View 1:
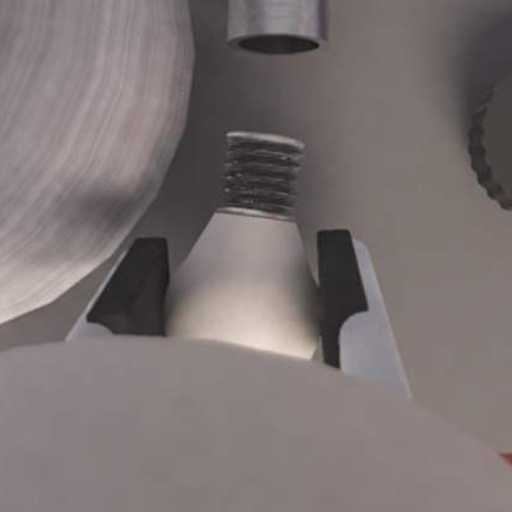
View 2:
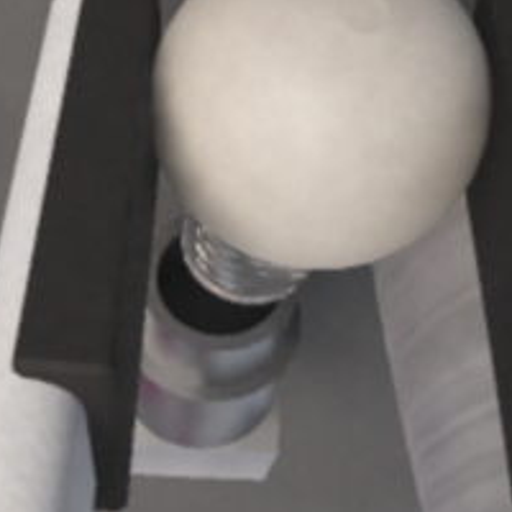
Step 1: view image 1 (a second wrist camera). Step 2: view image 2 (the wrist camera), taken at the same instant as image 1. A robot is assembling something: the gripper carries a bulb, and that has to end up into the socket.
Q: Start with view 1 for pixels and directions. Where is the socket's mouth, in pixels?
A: [278, 45]
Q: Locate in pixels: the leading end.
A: [265, 137]
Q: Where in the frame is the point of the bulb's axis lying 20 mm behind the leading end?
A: [250, 253]
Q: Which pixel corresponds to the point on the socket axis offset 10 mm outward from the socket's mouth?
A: [277, 101]
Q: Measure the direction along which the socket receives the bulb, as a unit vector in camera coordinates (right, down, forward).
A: [0.02, -1.00, 0.07]
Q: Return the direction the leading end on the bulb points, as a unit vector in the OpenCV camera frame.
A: [0.13, -0.99, 0.07]
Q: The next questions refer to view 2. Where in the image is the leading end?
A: [248, 244]
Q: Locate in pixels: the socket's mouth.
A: [220, 278]
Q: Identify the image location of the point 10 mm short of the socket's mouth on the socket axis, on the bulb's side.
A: [226, 245]
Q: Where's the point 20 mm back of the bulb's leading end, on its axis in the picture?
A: [291, 159]
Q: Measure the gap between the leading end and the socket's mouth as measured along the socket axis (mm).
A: 16.8
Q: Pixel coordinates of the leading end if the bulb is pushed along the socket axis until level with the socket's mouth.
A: [235, 299]
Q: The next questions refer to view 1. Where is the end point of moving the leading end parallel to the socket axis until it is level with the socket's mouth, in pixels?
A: [268, 41]
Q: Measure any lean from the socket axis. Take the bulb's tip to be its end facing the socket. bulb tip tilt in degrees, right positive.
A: 6
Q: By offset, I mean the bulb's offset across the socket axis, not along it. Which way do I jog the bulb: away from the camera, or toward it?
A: away
